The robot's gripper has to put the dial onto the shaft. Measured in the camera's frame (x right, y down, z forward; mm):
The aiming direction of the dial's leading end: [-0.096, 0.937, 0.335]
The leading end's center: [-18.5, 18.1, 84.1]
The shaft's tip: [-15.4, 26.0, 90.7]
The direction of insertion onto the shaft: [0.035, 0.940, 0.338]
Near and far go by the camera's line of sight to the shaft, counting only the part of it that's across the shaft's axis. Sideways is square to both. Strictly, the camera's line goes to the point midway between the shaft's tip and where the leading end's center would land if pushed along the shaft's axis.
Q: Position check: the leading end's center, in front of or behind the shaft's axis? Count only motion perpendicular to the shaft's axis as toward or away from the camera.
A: in front
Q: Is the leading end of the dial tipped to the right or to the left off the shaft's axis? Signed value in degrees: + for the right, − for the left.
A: -7
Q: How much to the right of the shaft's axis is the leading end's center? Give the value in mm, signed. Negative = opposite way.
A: -3.5
